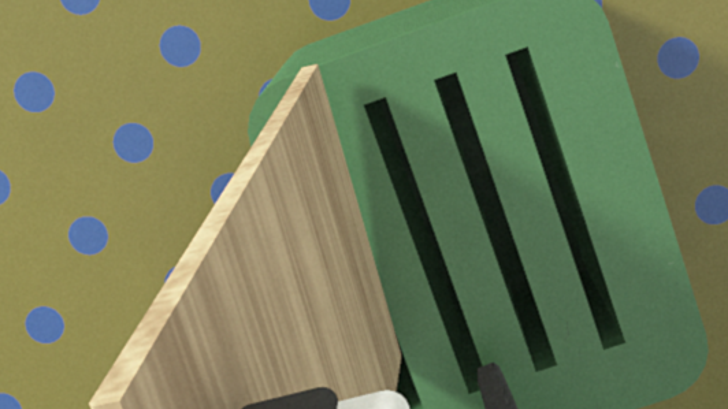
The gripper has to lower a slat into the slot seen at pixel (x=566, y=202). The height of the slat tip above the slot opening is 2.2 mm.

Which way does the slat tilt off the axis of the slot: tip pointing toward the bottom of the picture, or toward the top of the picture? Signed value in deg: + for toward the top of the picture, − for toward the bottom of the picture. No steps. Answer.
6

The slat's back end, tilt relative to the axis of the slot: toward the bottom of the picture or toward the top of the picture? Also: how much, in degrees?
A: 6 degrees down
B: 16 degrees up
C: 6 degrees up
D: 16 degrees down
A

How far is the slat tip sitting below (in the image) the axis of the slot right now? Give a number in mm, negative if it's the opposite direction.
1.7

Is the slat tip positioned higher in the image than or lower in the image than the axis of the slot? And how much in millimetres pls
1.7 mm lower

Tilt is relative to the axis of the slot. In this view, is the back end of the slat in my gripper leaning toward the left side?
Yes

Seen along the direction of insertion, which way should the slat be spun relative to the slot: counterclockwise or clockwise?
It should be spun counterclockwise.

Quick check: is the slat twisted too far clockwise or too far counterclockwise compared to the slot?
clockwise
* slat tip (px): (353,216)
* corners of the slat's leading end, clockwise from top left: (302,67), (317,63), (401,354), (386,357)
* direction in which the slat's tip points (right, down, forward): [0.09, -0.34, 0.94]
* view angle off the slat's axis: 21 degrees
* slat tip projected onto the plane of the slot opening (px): (354,213)
